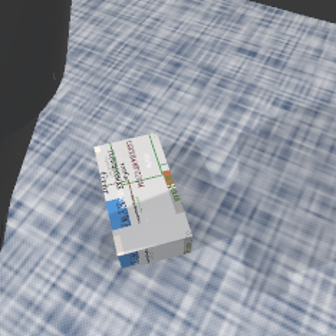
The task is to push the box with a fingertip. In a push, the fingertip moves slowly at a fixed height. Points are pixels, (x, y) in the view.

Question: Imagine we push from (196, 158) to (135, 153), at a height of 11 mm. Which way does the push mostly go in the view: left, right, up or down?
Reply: left

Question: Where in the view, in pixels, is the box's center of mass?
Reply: (140, 197)

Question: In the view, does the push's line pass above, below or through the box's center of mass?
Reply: Above it

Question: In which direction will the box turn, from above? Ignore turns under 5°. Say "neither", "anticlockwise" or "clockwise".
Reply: anticlockwise
